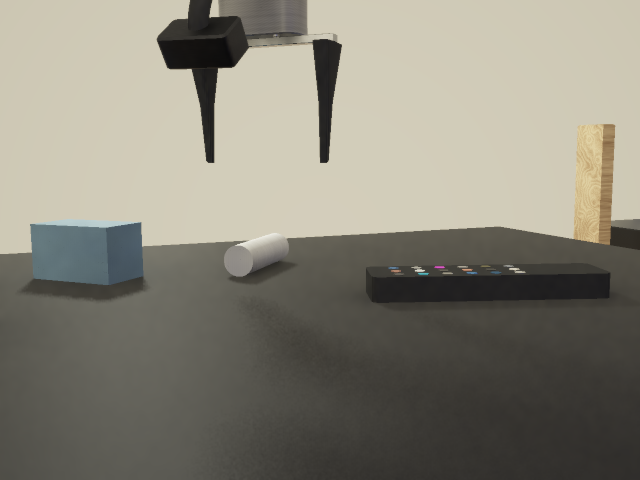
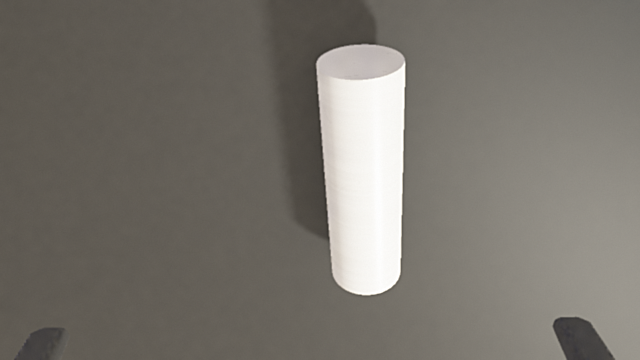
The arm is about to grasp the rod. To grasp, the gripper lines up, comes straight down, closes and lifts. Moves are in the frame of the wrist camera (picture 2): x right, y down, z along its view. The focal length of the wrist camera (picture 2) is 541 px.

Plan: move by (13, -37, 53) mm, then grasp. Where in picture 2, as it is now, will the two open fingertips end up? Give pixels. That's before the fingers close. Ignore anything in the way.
(198, 151) and (518, 146)

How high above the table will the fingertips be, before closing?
23 mm

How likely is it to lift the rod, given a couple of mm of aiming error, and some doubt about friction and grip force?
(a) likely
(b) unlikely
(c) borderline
b

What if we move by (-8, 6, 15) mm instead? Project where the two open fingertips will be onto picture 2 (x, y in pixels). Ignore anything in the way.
(63, 341) and (487, 332)

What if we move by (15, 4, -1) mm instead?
(147, 353) and (634, 342)

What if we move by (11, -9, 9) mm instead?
(142, 278) and (586, 270)

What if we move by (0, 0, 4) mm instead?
(78, 327) and (544, 317)
